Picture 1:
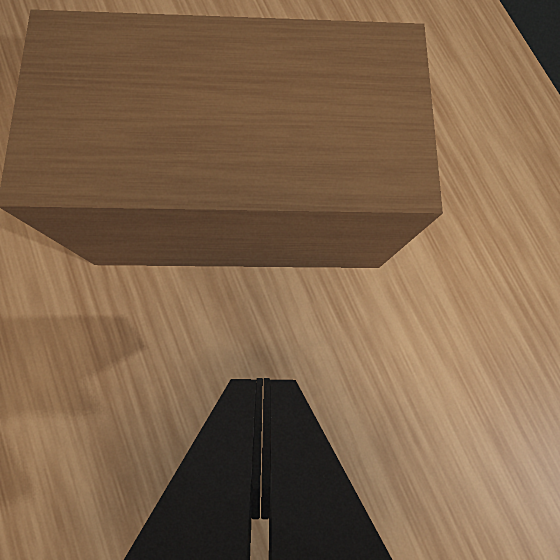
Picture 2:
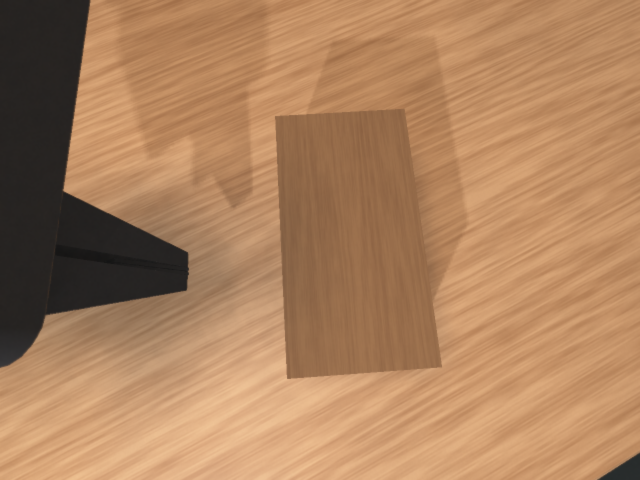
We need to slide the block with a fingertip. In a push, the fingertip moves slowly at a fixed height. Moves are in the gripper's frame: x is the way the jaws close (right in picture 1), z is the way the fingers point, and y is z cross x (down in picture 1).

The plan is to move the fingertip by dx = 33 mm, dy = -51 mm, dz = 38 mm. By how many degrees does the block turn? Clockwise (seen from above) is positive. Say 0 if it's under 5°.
-21

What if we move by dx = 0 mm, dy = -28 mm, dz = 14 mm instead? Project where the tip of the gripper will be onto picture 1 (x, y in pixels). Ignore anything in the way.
(265, 272)

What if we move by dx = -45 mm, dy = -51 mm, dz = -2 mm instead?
(40, 190)
